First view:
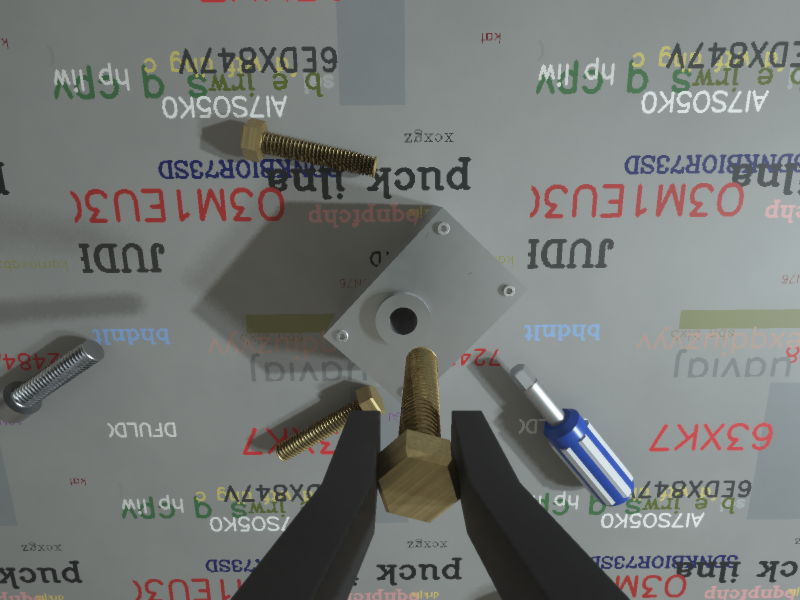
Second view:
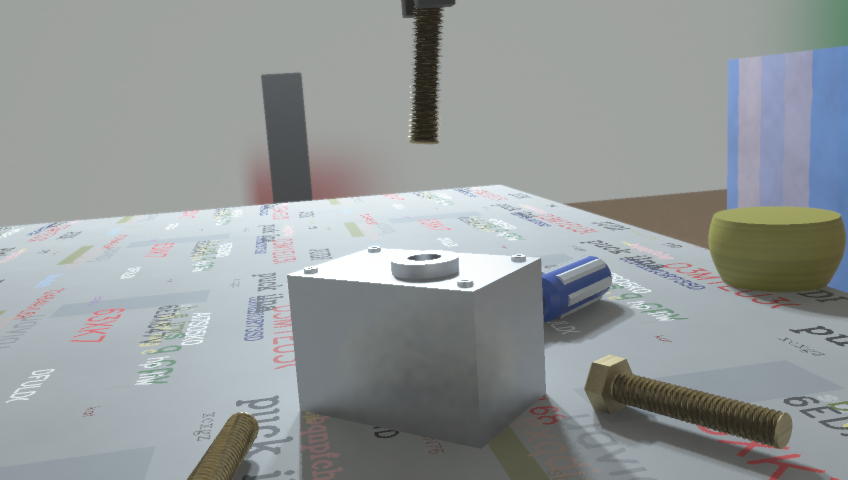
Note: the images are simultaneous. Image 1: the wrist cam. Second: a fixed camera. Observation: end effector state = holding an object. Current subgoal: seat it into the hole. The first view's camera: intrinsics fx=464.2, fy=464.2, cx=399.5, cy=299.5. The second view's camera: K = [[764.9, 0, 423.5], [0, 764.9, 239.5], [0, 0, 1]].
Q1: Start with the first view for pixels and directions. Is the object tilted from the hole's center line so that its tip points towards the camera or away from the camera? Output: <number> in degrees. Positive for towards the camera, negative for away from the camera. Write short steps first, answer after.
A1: Tip at (421, 360)
50 mm back along its center line: (418, 462)
If it were straight, that would be at (432, 443)
The difference has a component of 18.0 px away from the camera
At about 4.33 px/mm, that's 18.0 / 4.33 = 4.2 mm
Its back end leans asin(4.2 / 50) = 5° that way, so its tip points towards the camera
Answer: 5

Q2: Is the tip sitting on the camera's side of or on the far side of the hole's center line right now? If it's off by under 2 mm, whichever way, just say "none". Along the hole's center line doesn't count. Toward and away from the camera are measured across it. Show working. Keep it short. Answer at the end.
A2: The first view: tip at (421, 360), hole at (403, 321)
The second view: tip at (423, 142), hole at (424, 257)
Let g be the gap along the axis, d the offset away from the first view's camera, and s the offset to the right in the first view
s ≈ 5.2 mm
In the first view it looks 12.4 mm out along the axis: 0.26 g + 0.96 d - 0.05 s = 12.4
In the second view it looks 35.8 mm out along the axis: 0.98 g + 0.05 d + 0.19 s = 35.8
Solving: g = 35.3 mm, d = 3.6 mm
Answer: Far side

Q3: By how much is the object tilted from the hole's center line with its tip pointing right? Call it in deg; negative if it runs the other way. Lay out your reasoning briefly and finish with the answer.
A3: Tip at (421, 360)
50 mm back along its center line: (418, 462)
If it were straight, that would be at (432, 443)
The difference has a component of 15.4 px left
At about 4.79 px/mm, that's 15.4 / 4.79 = 3.2 mm
Its back end leans asin(3.2 / 50) = 4° that way, so its tip points right
Answer: 4

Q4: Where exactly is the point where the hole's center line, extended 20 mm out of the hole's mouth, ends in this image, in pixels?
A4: (403, 336)

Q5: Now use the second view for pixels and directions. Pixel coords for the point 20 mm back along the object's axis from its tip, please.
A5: (426, 77)

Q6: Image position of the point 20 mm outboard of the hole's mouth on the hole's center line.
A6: (420, 193)

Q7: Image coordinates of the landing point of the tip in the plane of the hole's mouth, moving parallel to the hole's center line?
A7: (430, 253)

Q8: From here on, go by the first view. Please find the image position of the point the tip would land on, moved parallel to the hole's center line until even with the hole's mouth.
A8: (417, 328)

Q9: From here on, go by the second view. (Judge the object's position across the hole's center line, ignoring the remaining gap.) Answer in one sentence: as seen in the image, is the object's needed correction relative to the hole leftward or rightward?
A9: Its needed correction is leftward.

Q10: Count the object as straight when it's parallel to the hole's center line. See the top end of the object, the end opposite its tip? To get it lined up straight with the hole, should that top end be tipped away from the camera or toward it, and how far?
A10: Away from the camera, 2 degrees.
